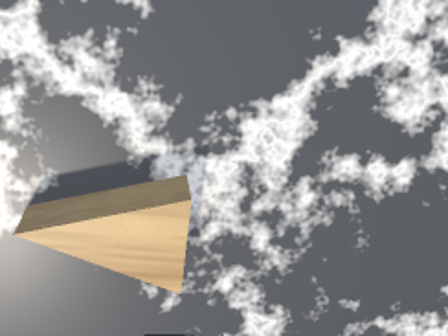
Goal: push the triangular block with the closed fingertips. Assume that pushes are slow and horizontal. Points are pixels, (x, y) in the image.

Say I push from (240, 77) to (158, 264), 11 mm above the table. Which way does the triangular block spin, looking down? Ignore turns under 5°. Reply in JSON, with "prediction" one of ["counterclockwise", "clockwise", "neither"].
{"prediction": "clockwise"}
